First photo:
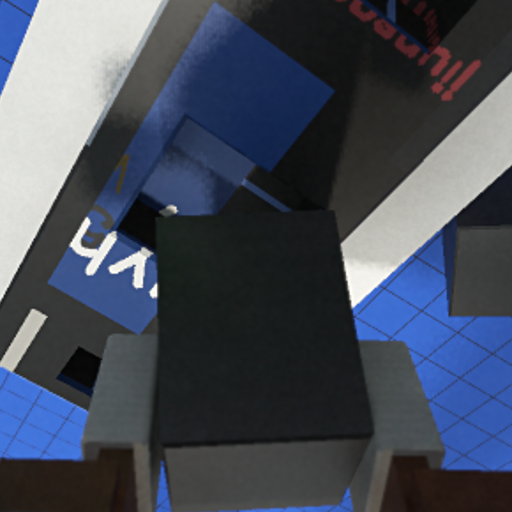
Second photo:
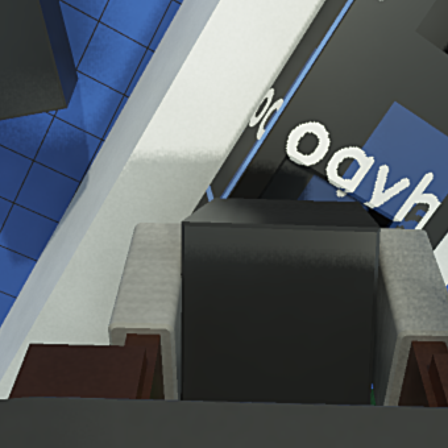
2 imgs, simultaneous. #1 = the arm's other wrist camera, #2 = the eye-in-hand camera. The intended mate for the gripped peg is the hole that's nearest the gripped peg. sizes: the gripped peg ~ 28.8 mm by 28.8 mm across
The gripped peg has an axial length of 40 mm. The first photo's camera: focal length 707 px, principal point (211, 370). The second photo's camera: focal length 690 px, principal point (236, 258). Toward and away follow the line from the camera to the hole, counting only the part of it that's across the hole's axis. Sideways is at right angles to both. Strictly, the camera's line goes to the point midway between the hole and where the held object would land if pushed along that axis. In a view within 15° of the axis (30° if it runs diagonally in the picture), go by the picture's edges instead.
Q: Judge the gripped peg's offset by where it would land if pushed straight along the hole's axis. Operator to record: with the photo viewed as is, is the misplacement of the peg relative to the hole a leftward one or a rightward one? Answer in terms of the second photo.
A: Leftward
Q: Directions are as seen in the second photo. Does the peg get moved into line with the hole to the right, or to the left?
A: right
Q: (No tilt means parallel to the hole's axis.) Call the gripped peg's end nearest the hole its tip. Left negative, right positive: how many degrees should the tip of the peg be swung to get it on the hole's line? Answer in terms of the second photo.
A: -5°
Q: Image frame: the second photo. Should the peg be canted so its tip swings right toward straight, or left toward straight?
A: Left
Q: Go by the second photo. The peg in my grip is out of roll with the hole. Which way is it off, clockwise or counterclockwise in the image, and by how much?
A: Counterclockwise, by 31°.
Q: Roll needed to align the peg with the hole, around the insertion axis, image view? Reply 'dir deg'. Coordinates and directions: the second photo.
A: cw 31
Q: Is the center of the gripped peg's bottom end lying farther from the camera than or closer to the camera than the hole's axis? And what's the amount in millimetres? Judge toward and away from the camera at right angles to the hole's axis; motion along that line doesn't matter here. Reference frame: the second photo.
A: closer, 4 mm
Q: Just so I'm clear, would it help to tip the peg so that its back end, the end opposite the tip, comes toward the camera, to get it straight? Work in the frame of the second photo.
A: No
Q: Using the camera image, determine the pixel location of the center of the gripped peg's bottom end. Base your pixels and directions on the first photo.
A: (241, 265)
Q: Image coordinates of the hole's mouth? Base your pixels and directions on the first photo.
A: (213, 223)
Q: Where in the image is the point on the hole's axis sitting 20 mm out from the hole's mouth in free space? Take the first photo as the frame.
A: (192, 288)
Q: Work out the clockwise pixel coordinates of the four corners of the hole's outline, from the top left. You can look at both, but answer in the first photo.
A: (186, 120), (322, 212), (235, 306), (114, 233)
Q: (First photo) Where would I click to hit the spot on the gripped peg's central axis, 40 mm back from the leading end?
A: (261, 477)
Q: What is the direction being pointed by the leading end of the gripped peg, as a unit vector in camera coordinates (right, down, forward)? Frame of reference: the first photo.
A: [-0.05, -0.87, 0.49]
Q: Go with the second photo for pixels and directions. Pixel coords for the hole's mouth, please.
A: (305, 246)
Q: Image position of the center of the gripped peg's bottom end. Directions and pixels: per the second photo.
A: (283, 269)
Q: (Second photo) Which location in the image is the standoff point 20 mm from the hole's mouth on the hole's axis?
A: (328, 288)
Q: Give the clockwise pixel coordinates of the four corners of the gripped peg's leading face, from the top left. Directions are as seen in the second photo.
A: (218, 200), (355, 204), (348, 337), (216, 331)
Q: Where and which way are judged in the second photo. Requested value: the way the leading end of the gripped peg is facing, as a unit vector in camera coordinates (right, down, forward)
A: [0.09, -0.17, 0.98]
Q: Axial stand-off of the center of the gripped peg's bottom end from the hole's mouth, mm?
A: 12 mm
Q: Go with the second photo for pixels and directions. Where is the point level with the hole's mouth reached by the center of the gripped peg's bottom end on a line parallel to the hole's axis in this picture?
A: (273, 246)
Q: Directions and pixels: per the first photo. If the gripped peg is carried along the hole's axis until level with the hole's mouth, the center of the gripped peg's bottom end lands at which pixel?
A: (251, 229)
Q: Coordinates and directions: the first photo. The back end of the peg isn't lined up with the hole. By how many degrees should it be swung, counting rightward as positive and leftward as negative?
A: -16°
